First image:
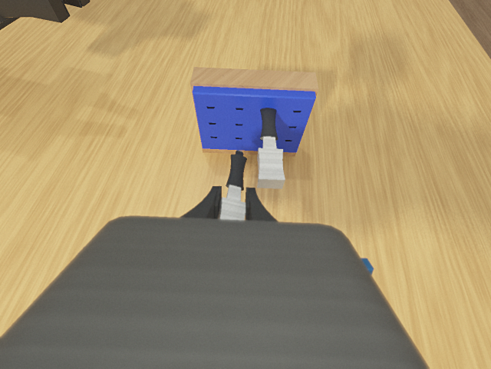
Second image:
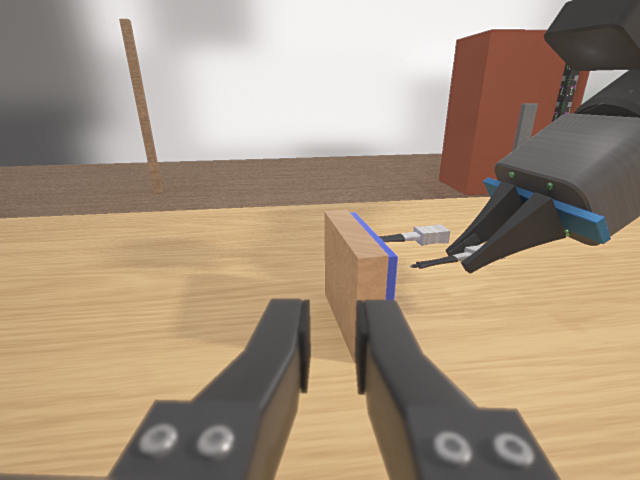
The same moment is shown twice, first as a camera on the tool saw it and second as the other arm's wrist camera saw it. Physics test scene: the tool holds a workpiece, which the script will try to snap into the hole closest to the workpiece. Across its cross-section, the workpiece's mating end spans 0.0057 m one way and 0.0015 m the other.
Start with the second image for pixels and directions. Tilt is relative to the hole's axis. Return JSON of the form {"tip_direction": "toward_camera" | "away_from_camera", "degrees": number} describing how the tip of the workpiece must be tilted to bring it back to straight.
{"tip_direction": "toward_camera", "degrees": 6}
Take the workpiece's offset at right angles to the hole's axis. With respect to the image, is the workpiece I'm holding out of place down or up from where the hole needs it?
up
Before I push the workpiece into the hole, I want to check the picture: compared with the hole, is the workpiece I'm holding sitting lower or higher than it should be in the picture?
higher
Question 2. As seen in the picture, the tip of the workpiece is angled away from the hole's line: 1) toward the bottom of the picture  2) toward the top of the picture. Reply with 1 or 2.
1
